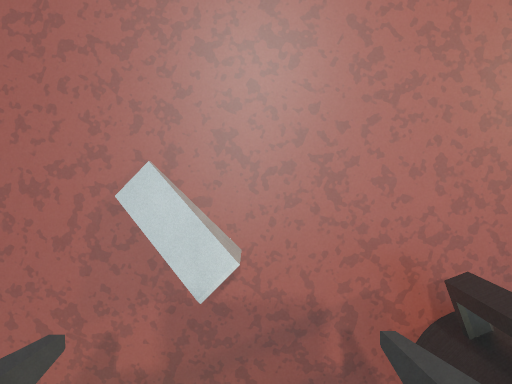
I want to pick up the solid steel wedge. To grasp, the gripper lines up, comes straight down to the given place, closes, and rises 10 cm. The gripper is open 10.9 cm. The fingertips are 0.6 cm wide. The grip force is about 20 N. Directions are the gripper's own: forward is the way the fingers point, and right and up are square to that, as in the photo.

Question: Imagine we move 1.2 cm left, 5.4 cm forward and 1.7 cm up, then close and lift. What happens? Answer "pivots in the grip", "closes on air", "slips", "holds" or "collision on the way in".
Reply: holds

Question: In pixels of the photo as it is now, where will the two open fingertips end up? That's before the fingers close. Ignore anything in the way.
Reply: (96, 255) and (318, 253)
